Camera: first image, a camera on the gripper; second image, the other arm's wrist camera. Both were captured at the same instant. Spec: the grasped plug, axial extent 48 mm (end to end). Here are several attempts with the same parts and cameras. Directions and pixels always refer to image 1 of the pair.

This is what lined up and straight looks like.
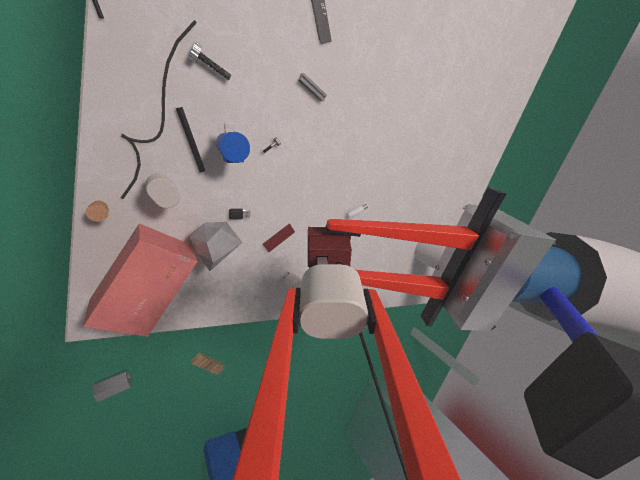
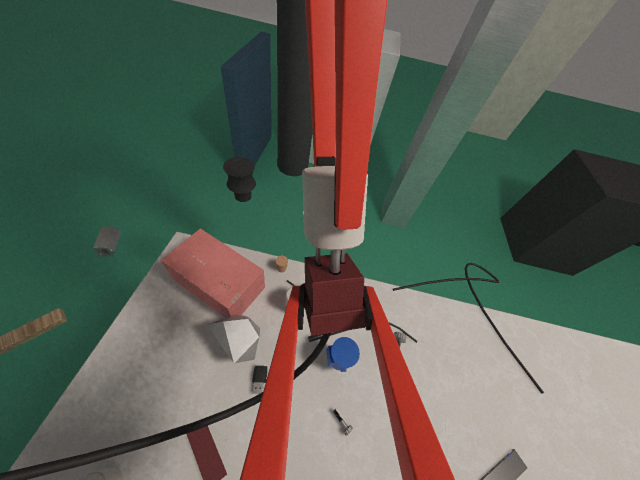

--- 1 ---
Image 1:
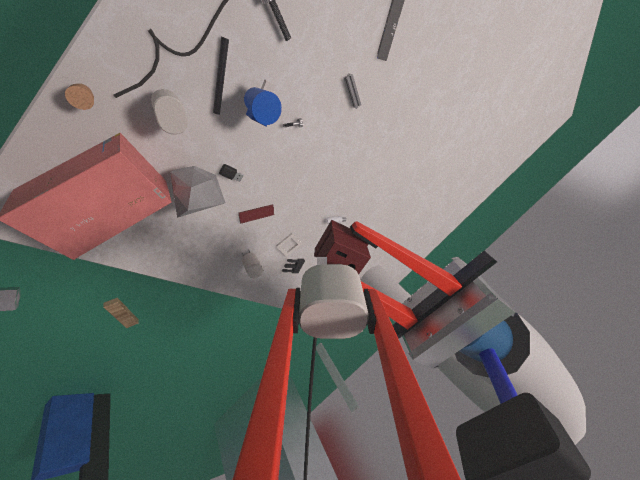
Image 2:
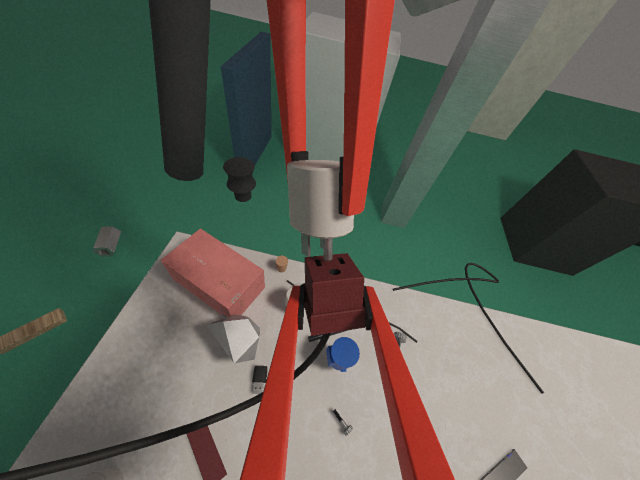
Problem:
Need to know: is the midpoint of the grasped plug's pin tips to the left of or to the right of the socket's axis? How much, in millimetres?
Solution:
left, 9.6 mm

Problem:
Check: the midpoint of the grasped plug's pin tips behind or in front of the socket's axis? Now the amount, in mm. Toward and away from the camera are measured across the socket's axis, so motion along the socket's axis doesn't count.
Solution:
in front, 1.6 mm

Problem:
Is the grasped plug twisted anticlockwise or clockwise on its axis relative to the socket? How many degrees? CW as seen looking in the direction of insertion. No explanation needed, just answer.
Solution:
anticlockwise, 26 degrees

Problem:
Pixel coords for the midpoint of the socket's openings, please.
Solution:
[343, 264]

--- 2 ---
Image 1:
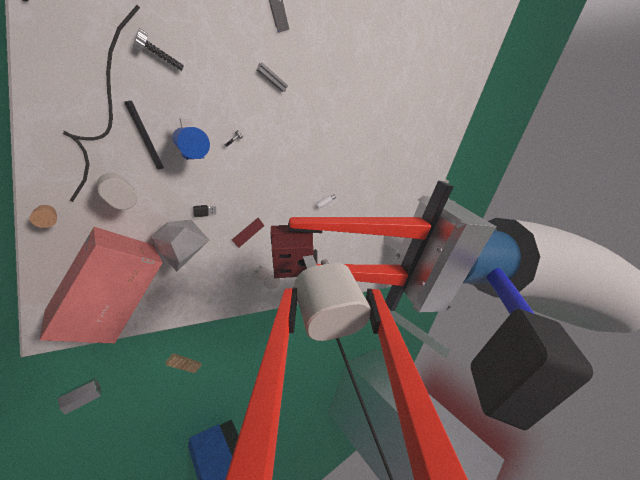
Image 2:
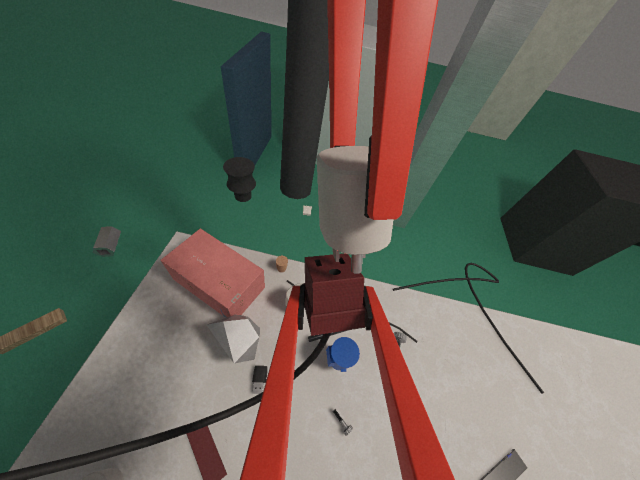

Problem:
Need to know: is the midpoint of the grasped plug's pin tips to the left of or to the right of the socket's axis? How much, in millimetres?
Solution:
right, 14.6 mm

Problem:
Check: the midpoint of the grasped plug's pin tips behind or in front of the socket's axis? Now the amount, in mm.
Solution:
in front, 4.7 mm

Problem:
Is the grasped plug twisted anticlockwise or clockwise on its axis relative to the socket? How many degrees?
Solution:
0 degrees

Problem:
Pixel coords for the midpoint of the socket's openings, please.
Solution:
[293, 263]
